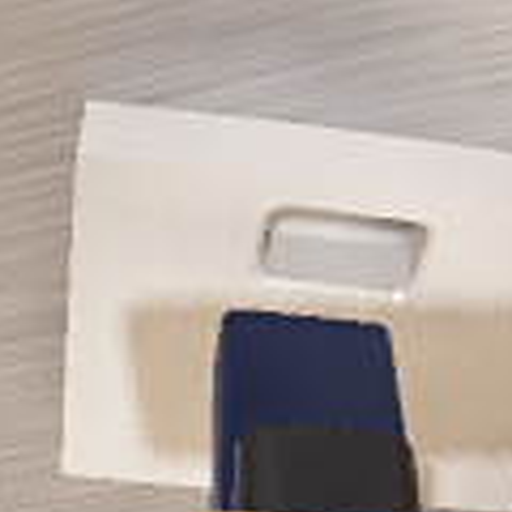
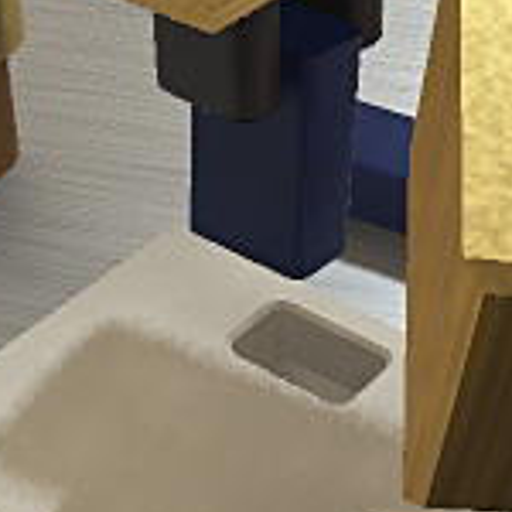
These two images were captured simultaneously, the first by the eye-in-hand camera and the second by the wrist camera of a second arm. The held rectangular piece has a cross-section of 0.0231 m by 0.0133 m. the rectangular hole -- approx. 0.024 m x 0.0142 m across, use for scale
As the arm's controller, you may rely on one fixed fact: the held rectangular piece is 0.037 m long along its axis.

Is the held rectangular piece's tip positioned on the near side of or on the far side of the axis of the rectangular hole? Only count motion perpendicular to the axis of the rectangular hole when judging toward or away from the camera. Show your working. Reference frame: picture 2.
Picture 2: tip at [267, 238], rectangular hole at [308, 350]
Picture 1: tip at [300, 354], rectangular hole at [343, 254]
Let g be the gap along the axis, d the offset away from picture 2's camera, and s the offset to the right in picture 2
s ≈ -6.0 mm
In picture 2 it looks 17.5 mm out along the axis: 0.75 g + 0.66 d + 0.01 s = 17.5
In picture 1 it looks 12.9 mm out along the axis: 0.65 g - 0.69 d - 0.32 s = 12.9
Solving: g = 20.5 mm, d = 3.4 mm
Answer: far side

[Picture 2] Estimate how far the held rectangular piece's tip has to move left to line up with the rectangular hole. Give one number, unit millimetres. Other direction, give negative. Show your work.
Tip at [267, 238], rectangular hole at [308, 350]
Gap along the axis ≈ 20.5 mm
Pushed straight in, it lands at [270, 338]
Its miss has a component of 36.9 px left
Scale that way ≈ 6.13 px/mm
Offset = 36.9 / 6.13 = 6.0 mm
Answer: -6.0

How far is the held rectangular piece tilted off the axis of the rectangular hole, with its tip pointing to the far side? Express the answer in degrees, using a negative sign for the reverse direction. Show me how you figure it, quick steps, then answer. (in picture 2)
Tip at [267, 238]
20 mm back along its center line: [272, 124]
If it were straight, that would be at [263, 130]
The difference has a component of 5.8 px to the far side
At about 3.64 px/mm, that's 5.8 / 3.64 = 1.6 mm
Its rear end leans asin(1.6 / 20) = 5° that way, so its tip points to the near side
Answer: -5
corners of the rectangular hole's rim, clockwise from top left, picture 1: [270, 208], [433, 228], [410, 298], [256, 281]
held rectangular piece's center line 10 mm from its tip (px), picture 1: [304, 403]
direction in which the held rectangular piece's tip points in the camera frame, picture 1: [-0.01, -0.65, 0.76]
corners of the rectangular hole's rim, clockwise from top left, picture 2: [223, 343], [277, 300], [393, 356], [341, 404]
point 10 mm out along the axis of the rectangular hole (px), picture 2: [307, 302]
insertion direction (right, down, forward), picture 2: [-0.04, 0.84, 0.54]
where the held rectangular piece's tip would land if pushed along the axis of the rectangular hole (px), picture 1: [297, 256]
